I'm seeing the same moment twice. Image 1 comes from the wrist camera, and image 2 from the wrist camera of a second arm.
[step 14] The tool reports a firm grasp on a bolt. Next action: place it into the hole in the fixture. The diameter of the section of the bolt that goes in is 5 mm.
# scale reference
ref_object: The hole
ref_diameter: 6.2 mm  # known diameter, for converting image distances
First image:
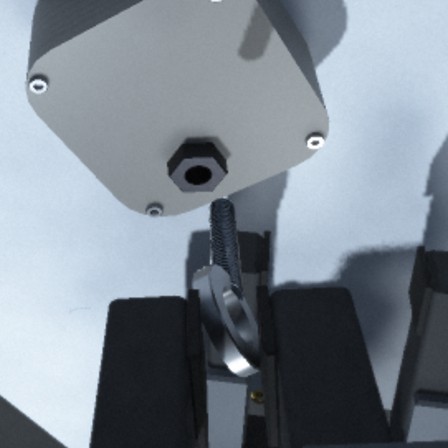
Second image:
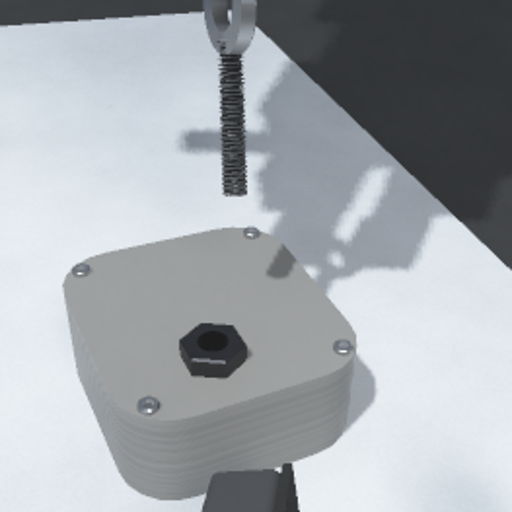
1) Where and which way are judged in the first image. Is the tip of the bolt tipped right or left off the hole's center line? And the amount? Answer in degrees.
Right, 2°

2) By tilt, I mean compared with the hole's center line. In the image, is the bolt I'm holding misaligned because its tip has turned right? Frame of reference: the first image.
Yes

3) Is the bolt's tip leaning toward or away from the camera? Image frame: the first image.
It's leaning away from the camera.

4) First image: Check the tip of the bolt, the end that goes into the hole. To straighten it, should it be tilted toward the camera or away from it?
Toward the camera

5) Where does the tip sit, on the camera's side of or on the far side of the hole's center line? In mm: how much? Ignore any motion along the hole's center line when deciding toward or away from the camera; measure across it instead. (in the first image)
Camera's side, 15 mm

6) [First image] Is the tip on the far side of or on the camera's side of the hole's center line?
Camera's side

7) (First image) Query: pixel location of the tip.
[221, 208]

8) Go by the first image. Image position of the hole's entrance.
[198, 175]

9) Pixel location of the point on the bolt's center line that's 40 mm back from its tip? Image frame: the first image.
[231, 345]

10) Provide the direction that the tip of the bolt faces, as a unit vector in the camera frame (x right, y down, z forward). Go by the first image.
[0.05, -0.44, 0.90]

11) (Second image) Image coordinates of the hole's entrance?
[213, 341]

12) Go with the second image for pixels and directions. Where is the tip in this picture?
[234, 194]

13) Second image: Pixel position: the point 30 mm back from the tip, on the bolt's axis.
[230, 26]

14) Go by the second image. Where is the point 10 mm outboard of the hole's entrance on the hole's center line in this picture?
[212, 300]

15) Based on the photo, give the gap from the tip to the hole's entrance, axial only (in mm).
24 mm

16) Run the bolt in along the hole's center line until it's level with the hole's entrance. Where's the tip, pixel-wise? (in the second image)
[234, 294]

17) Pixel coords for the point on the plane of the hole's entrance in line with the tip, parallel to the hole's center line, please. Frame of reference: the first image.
[210, 122]
